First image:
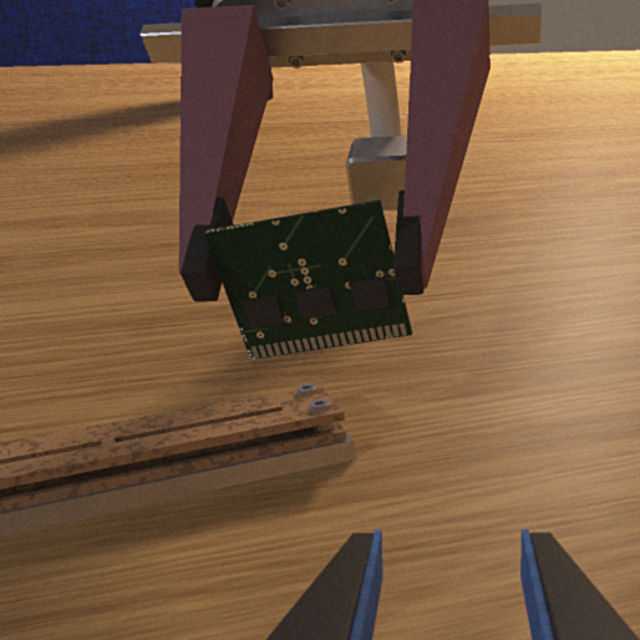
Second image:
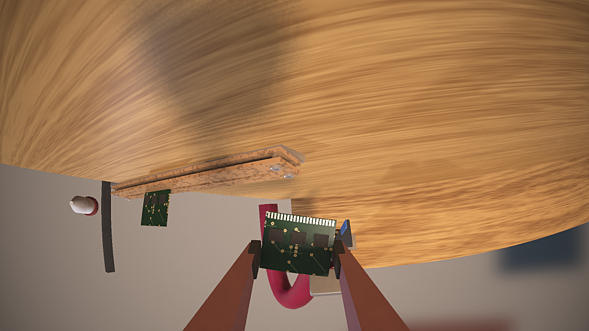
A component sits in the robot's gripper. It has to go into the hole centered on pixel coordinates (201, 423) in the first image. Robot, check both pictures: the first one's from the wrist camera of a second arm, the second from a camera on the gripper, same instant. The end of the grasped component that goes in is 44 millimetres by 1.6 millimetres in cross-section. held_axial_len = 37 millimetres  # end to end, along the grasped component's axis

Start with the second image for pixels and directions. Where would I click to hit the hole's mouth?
(239, 178)
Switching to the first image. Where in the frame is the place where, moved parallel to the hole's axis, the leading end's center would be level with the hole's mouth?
(338, 426)
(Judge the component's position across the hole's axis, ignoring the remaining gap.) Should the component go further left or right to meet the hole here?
left
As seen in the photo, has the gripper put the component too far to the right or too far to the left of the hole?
It has put it too far to the right.
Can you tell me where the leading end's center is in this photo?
(331, 346)
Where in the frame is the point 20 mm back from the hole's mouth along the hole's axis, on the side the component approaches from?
(190, 356)
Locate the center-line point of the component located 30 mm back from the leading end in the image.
(299, 242)
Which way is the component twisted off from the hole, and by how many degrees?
Clockwise, 26°
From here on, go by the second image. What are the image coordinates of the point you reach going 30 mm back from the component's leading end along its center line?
(295, 262)
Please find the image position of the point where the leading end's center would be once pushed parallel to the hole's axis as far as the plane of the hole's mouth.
(301, 180)
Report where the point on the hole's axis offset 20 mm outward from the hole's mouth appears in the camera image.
(237, 209)
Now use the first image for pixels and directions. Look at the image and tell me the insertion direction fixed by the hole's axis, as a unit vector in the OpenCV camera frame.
[0.05, 0.94, 0.33]
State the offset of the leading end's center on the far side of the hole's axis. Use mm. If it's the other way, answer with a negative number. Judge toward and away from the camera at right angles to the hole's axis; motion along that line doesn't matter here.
-15.2
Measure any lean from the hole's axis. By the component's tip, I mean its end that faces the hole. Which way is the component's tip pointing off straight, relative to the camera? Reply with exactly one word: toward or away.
away
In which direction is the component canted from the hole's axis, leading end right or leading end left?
Right
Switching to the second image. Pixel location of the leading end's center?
(301, 215)
